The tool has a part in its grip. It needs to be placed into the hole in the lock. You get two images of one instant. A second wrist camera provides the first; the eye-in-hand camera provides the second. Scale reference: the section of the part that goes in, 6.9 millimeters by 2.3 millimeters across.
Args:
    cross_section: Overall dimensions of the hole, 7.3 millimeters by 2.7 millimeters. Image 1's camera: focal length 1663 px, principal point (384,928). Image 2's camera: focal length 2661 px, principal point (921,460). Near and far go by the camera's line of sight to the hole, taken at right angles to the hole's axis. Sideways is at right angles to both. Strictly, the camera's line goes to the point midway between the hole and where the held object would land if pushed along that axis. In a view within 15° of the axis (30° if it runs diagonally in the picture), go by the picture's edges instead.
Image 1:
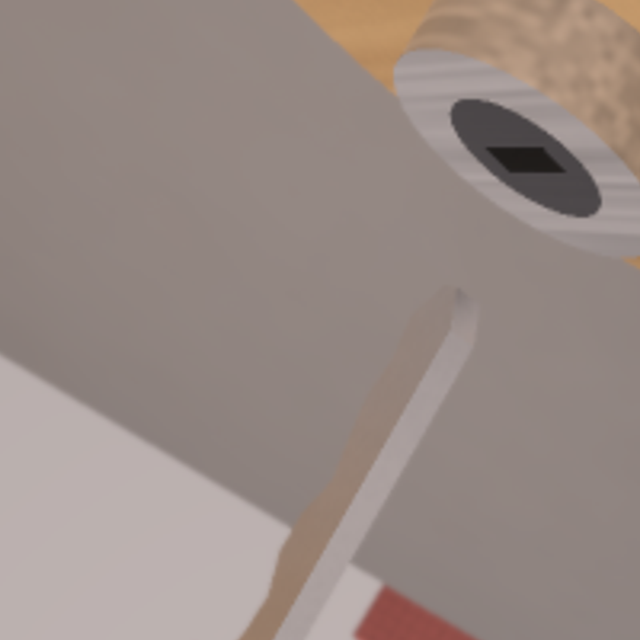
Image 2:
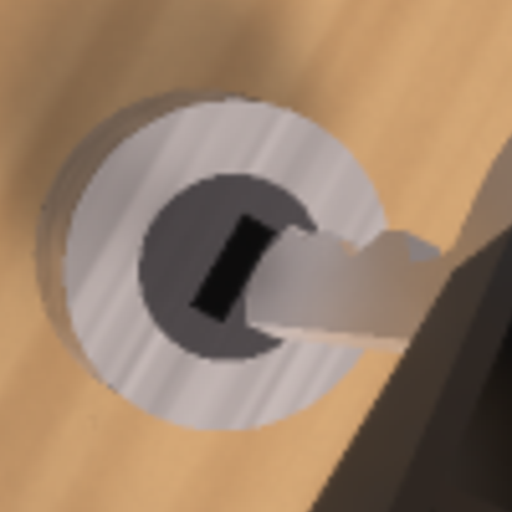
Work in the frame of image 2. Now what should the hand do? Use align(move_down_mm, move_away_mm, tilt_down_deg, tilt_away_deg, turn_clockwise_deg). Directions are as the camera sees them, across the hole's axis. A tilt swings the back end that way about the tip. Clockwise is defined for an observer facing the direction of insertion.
align(0.3, 1.4, 7, 5, 3)
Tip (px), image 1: (462,294)
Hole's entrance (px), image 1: (525,159)
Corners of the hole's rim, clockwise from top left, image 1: (485,147), (543,146), (566,172), (509,171)
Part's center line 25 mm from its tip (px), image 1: (293,590)
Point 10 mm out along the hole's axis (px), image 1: (453,279)
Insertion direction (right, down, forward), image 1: [0.52, -0.85, -0.06]
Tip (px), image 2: (269,280)
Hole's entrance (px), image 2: (233,268)
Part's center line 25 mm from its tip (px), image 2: (411,289)
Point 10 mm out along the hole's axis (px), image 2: (284,293)
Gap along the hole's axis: 10.3 mm
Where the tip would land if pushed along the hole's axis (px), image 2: (217,255)
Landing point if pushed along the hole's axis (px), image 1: (536,172)
